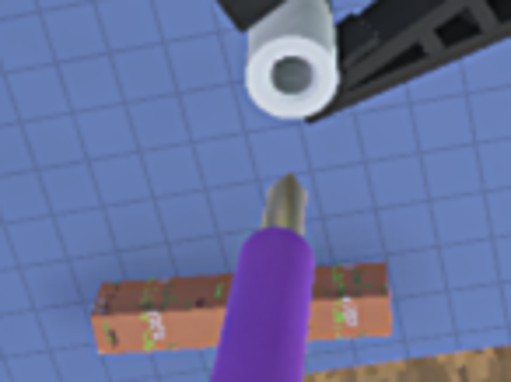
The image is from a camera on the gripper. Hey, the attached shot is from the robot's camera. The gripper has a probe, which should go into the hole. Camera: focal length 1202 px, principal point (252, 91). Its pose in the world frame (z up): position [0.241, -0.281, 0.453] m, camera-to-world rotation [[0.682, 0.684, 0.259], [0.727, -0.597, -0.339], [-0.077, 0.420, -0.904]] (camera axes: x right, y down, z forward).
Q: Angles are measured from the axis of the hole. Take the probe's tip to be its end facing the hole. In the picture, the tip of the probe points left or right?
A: right
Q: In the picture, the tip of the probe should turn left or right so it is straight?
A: left
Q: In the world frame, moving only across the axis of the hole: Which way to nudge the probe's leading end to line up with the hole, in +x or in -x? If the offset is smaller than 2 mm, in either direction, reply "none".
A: -x
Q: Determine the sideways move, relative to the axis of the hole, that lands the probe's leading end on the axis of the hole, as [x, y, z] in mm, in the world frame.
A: [-11.0, 10.3, 0.7]
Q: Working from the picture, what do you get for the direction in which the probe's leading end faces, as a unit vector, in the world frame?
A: [0.08, -0.05, -1.00]
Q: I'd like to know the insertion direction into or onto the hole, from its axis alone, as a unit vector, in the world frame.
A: [-0.07, -0.01, -1.00]
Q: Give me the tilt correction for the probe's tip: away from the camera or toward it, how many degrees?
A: Toward the camera, 8°
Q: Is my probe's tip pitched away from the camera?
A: Yes.
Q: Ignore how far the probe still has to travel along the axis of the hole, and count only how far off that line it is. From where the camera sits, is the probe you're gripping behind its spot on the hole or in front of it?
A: Behind
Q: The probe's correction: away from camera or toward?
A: Toward the camera.
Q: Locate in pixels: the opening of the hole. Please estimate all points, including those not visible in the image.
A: (291, 78)
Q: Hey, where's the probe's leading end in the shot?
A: (290, 173)
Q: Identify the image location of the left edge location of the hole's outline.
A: (269, 78)
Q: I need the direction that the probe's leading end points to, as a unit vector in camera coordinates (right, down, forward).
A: [0.10, -0.33, 0.94]
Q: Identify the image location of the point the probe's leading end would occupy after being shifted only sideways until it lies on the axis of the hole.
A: (291, 89)
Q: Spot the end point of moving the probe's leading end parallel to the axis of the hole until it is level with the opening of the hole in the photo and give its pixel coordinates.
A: (290, 161)
